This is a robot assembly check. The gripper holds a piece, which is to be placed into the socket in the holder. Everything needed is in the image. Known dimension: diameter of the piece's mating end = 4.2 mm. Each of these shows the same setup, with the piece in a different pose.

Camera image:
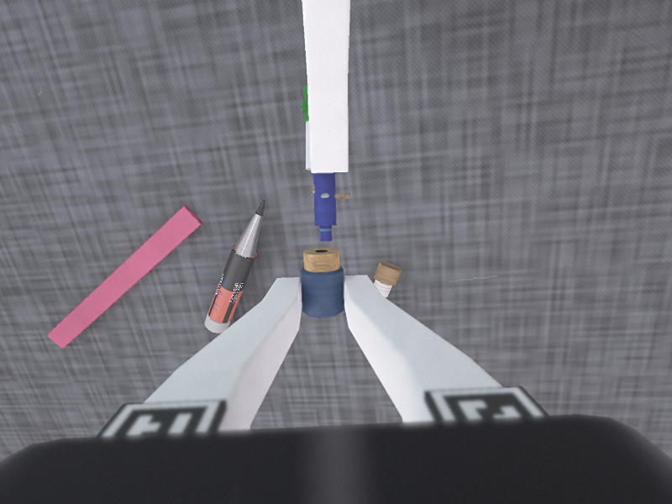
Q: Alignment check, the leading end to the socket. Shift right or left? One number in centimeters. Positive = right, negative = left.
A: -0.18

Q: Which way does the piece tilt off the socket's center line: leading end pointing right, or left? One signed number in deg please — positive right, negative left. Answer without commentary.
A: 0

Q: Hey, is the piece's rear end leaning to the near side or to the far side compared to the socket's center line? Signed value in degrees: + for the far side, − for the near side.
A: 7
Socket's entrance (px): (321, 251)
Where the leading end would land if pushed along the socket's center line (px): (326, 257)
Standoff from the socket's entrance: 0.58 cm

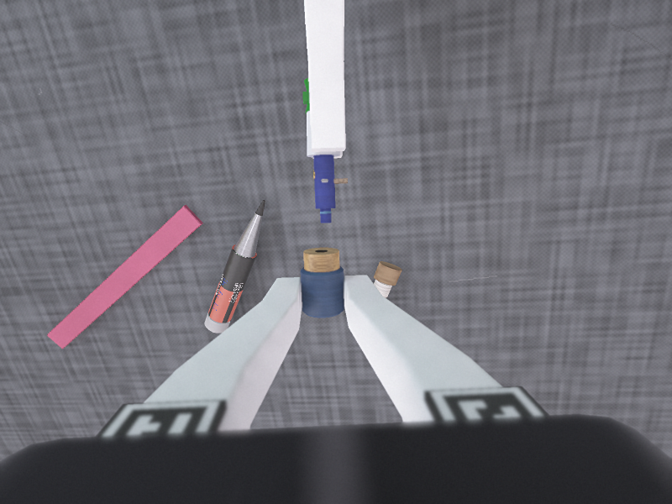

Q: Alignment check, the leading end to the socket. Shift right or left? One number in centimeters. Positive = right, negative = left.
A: -0.21

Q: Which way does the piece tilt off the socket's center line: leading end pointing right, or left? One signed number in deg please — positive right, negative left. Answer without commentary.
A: 0

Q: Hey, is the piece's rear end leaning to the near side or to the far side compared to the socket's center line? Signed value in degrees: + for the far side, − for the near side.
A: 5
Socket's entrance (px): (321, 251)
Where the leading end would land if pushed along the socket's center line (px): (326, 249)
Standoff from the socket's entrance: 1.03 cm

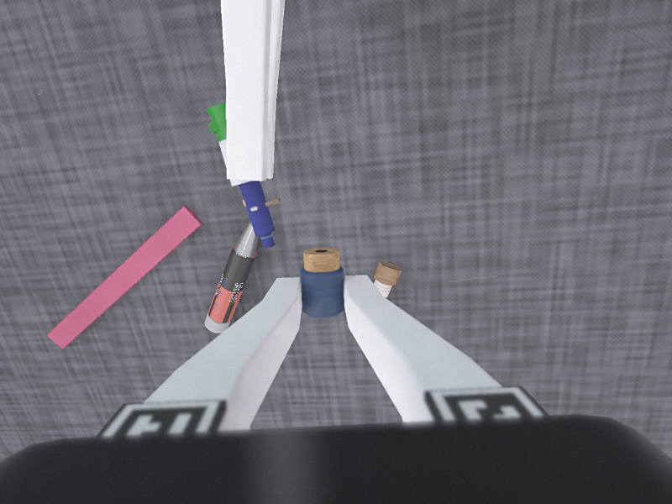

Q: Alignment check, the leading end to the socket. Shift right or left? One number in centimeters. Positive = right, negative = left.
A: 1.93

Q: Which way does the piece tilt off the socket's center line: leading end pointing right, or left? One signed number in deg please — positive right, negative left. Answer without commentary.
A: 14
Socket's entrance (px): (321, 251)
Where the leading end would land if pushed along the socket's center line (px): (270, 252)
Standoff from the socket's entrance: 0.24 cm
